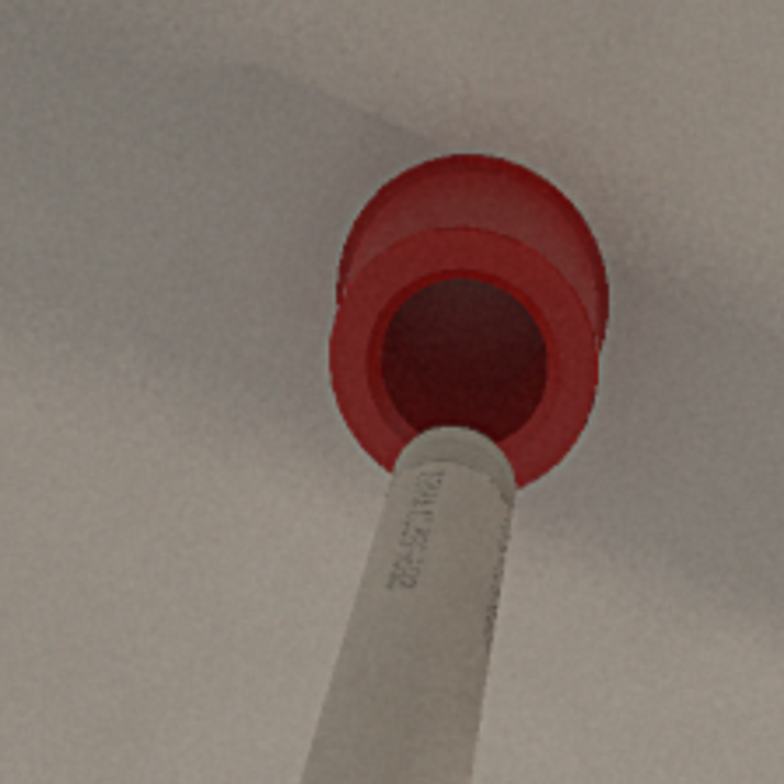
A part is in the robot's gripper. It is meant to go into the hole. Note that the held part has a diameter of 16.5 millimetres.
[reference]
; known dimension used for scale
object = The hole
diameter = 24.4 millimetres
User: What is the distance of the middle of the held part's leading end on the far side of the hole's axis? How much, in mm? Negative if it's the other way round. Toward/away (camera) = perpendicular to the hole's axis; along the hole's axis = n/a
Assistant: 5.3
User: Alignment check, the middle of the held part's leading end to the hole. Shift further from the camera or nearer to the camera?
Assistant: Nearer
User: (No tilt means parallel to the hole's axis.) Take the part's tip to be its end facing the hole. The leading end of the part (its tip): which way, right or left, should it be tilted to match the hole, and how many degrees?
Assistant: Left, 2°
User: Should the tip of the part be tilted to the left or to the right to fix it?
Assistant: The tip should be tilted to the left.
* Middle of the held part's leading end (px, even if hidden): (454,484)
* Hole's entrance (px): (463,371)
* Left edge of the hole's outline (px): (379,356)
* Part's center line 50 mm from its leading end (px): (412,673)
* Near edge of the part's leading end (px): (462,432)
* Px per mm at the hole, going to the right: 7.0
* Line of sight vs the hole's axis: 20°
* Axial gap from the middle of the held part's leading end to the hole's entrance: 26.6 mm
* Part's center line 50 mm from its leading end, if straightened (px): (430,674)
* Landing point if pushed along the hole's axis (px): (464,408)
